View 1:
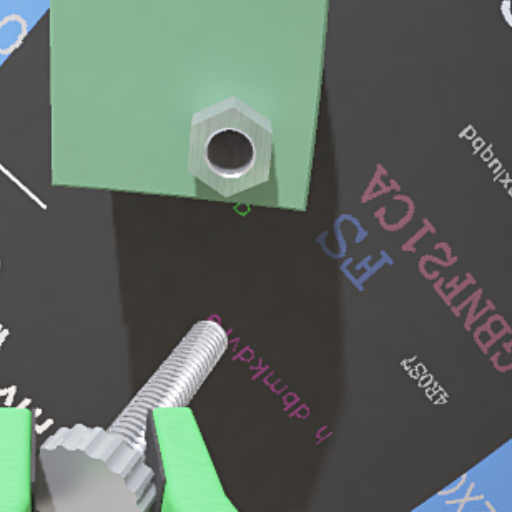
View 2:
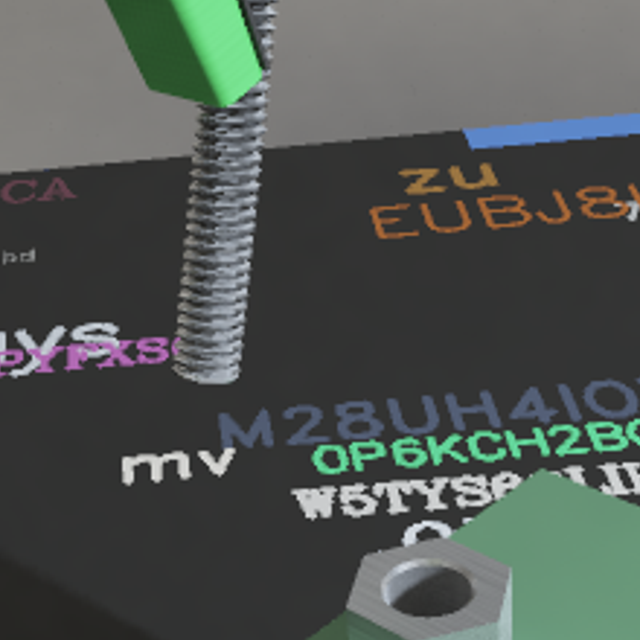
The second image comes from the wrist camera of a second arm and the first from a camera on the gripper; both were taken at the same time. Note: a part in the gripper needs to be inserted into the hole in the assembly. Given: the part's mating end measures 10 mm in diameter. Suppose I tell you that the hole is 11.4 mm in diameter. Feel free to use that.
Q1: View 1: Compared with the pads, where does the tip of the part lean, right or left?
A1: Right
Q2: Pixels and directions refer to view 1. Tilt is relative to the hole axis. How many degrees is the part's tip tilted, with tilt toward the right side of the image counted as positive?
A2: 17°
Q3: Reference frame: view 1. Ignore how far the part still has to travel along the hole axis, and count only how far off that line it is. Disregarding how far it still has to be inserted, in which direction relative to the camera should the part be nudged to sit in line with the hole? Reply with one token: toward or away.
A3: toward
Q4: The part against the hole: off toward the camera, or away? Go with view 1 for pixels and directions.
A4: away
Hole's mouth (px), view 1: (229, 153)
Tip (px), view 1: (209, 337)
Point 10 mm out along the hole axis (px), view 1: (229, 165)
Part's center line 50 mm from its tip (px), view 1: (117, 457)
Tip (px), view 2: (205, 374)
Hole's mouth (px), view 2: (428, 587)
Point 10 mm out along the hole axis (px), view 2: (425, 527)
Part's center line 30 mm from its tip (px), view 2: (226, 167)
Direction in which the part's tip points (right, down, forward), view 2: [-0.06, 0.91, 0.42]
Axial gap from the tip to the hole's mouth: 19.7 mm
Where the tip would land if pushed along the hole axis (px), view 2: (221, 484)
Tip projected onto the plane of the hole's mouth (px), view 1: (213, 299)
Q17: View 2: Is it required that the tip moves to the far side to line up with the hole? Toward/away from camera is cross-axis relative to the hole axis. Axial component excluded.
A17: No
